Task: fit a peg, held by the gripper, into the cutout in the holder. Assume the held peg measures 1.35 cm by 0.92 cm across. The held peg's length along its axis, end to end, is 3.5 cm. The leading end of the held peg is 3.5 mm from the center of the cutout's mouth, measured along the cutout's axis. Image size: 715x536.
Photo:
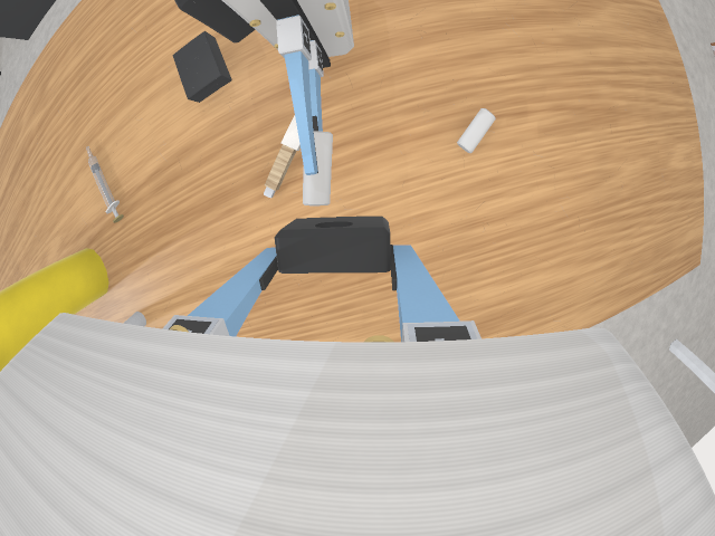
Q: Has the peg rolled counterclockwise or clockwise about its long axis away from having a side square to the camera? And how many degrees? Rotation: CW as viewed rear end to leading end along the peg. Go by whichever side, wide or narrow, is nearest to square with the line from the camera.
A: 15.9 deg counterclockwise
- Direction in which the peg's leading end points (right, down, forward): [-0.05, 0.95, 0.31]

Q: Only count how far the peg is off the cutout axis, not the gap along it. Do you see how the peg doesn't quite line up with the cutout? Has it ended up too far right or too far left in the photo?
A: It's ended up too far left.

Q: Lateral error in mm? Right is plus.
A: -6.9 mm
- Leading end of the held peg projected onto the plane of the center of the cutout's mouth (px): [316, 211]
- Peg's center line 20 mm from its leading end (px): [317, 163]

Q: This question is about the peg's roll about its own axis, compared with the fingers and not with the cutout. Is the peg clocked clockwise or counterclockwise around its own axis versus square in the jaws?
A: Counterclockwise

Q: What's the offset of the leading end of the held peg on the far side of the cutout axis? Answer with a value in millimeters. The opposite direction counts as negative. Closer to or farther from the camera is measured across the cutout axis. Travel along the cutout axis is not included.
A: 34.3
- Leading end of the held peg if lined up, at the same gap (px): [333, 215]
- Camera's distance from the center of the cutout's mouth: 10.9 cm
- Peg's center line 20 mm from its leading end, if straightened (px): [313, 163]
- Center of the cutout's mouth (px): [333, 224]

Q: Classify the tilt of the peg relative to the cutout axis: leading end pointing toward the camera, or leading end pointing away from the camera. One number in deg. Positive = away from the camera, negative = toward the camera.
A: -1.7

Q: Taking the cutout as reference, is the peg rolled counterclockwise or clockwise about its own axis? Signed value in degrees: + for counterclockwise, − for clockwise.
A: 27.6

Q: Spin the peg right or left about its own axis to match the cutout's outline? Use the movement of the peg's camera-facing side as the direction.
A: Left

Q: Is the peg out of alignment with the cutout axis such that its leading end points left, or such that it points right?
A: Left

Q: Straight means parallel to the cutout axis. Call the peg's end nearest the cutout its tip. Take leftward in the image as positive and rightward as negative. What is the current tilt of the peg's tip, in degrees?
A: 5.1°
